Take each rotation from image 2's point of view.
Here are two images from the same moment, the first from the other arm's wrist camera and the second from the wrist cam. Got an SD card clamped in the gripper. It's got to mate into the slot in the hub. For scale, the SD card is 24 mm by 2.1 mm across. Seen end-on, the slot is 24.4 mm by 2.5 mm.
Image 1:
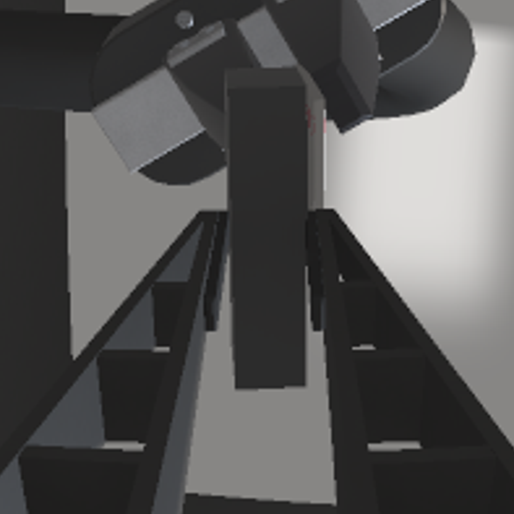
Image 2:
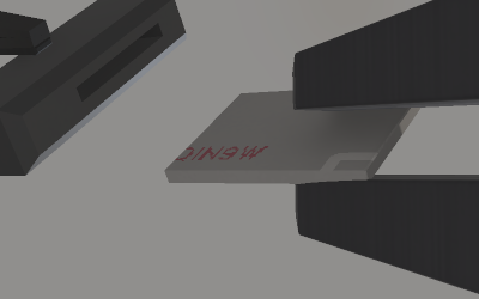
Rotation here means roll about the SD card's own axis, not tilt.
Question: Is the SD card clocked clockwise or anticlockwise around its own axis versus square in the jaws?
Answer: anticlockwise
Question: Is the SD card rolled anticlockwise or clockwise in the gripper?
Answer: anticlockwise
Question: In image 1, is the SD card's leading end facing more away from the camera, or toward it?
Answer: toward
